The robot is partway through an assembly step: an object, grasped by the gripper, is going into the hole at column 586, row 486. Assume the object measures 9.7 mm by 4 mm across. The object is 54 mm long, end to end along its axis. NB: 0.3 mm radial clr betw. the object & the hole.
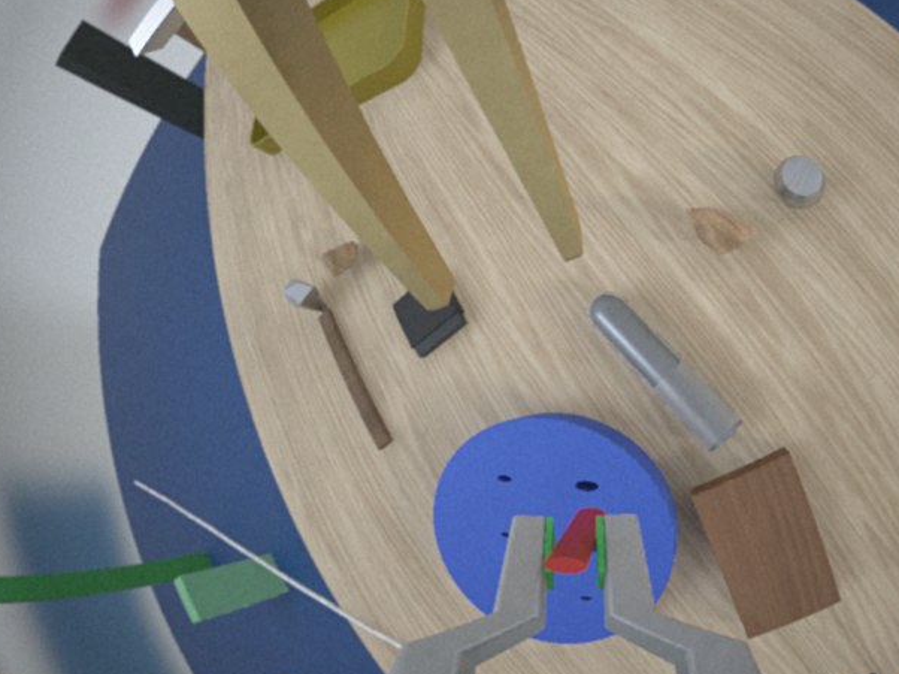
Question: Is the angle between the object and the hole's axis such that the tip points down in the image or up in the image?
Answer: down
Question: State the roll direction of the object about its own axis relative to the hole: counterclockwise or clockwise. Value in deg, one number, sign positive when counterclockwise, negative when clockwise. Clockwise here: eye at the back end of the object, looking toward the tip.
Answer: 0
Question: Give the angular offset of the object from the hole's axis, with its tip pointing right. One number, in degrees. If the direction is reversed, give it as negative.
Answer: -9
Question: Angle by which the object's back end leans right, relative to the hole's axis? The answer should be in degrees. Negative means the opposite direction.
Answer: 9
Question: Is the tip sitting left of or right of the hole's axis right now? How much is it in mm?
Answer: right, 9.8 mm
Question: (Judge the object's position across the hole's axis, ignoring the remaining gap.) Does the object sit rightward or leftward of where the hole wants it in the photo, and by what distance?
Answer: Rightward, 9.8 mm
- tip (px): [591, 513]
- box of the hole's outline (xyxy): [574, 480, 598, 491]
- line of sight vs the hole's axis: 22 deg
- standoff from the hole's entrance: 29.9 mm
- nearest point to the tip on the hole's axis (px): [563, 507]
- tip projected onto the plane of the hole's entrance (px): [610, 489]
